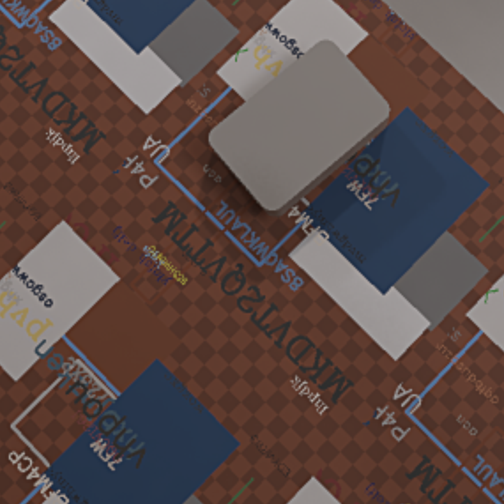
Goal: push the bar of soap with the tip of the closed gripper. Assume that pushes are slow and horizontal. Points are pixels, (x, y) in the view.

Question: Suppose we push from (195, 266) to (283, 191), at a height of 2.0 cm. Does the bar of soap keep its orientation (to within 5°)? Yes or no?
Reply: No
